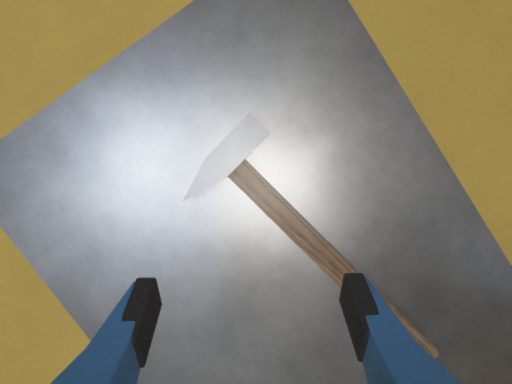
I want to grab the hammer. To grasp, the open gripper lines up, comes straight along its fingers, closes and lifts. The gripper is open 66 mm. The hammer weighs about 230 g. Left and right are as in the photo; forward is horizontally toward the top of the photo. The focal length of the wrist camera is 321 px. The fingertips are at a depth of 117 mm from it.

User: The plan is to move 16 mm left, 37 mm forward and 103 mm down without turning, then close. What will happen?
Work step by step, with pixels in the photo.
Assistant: Open fingertips: (176, 175) and (274, 173)
Their height above the table: 30 mm
Way in: clear.
Between the pads: nothing. They close 8 mm short of it.
Answer: The fingers miss it, and close on air.
